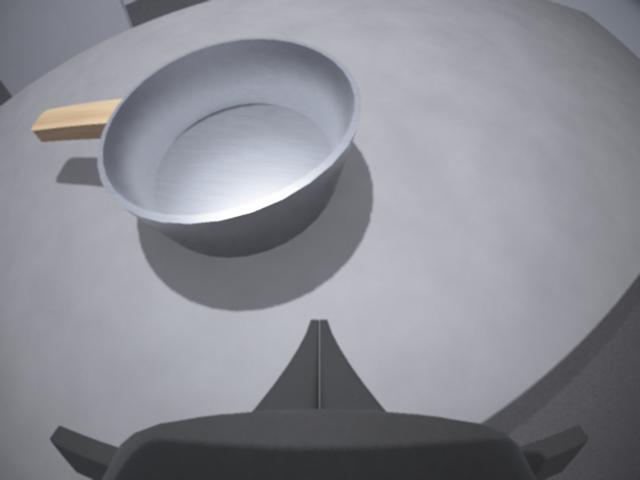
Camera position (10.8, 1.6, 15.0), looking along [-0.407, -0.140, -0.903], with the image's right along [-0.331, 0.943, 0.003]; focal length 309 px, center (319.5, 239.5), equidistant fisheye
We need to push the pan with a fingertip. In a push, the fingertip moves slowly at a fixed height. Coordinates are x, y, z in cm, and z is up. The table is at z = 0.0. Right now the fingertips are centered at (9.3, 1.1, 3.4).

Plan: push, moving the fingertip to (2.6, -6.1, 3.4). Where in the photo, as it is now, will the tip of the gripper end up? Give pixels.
(230, 155)

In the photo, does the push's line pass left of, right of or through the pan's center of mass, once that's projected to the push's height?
Through it

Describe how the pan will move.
It slides along with almost no turn.

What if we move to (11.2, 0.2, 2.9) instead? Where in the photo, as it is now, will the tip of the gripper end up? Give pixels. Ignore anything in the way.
(281, 374)

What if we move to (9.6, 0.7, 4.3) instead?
(306, 336)
